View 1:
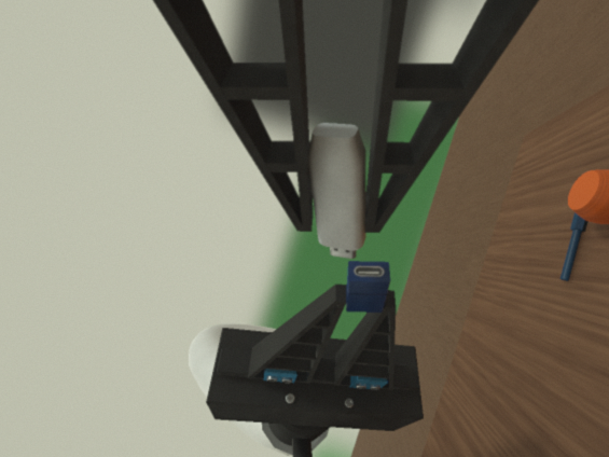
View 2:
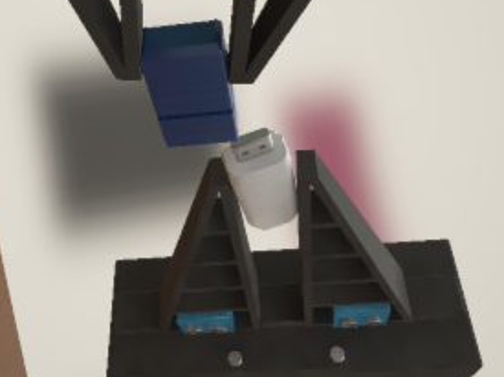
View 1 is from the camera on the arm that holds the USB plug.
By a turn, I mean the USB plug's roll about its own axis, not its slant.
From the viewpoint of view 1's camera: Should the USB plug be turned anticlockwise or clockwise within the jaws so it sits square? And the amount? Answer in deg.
Anticlockwise, 14 deg
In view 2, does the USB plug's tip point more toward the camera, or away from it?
Toward
